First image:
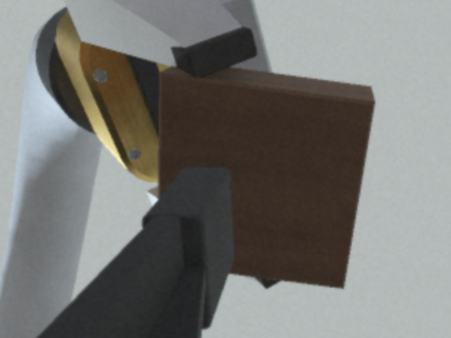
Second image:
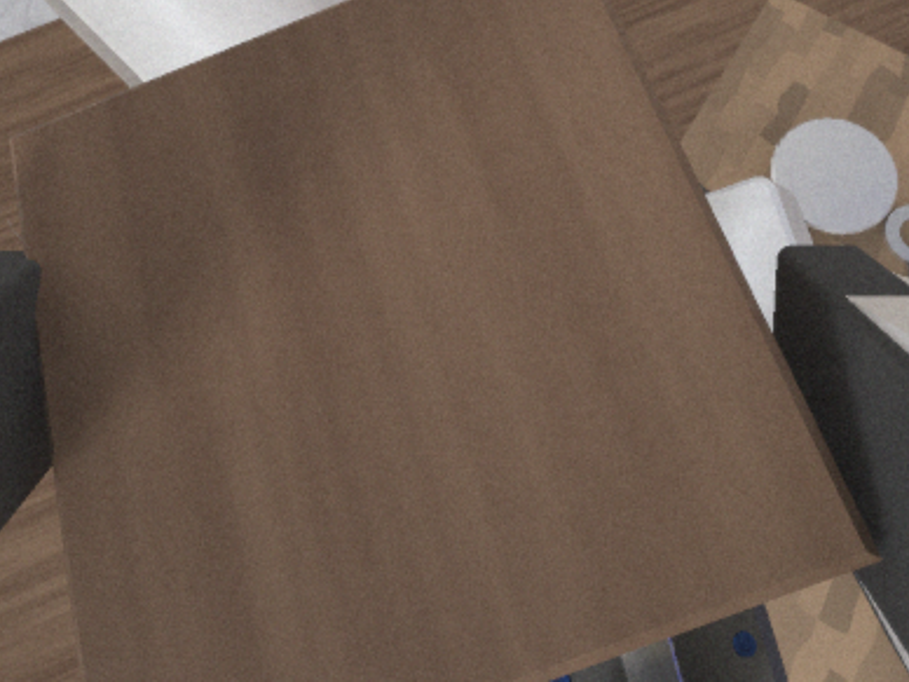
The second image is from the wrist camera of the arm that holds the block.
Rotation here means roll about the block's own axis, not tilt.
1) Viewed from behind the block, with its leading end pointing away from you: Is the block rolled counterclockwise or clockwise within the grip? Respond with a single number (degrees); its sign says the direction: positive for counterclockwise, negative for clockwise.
18.6
